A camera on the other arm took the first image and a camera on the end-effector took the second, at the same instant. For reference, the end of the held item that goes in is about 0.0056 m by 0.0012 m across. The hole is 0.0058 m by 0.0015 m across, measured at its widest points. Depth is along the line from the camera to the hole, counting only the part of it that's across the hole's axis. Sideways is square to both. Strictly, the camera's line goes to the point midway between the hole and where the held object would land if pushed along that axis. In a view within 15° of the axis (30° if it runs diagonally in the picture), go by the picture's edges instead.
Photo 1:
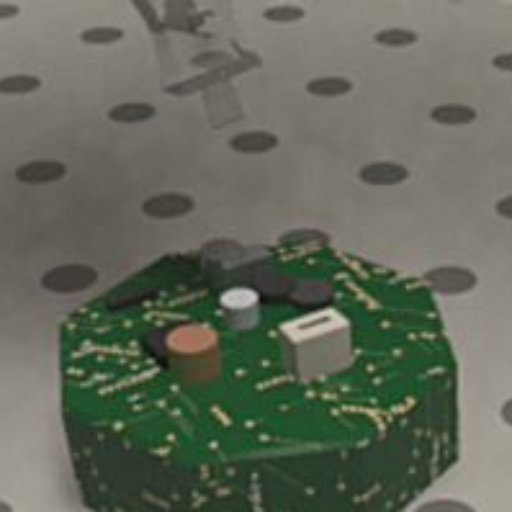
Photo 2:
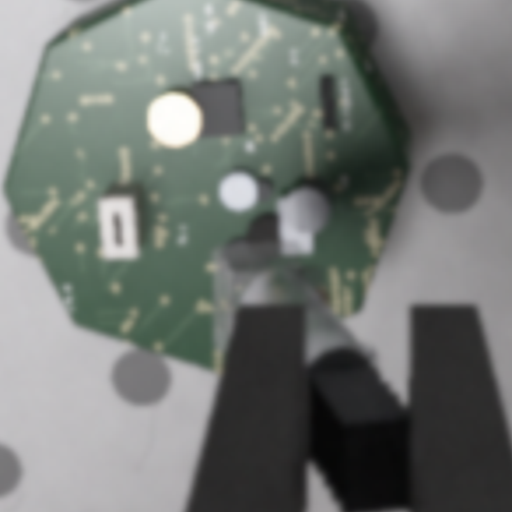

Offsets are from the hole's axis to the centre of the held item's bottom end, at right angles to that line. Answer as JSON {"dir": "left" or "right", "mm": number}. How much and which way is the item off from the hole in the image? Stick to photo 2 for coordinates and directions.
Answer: {"dir": "right", "mm": 21}
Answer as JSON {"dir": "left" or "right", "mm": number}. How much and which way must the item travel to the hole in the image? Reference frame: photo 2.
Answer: {"dir": "left", "mm": 21}
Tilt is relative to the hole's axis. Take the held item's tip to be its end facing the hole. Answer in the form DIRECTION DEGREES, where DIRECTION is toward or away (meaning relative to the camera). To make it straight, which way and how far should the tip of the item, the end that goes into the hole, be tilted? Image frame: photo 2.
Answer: toward 15
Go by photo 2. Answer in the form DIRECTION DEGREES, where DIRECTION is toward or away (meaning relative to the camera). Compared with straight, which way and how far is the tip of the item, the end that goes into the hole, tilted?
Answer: away 15
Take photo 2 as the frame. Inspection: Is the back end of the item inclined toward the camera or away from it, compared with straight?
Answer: The back end is inclined 15° toward the camera.
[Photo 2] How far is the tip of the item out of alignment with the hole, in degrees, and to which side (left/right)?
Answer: 11 degrees, left
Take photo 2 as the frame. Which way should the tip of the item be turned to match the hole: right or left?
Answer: Right
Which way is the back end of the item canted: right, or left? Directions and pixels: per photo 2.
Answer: It's canted right.
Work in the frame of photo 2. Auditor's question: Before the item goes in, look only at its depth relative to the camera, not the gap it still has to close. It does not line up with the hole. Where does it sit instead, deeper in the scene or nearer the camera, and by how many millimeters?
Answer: Nearer the camera, 11 mm
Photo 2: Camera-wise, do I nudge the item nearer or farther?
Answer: farther
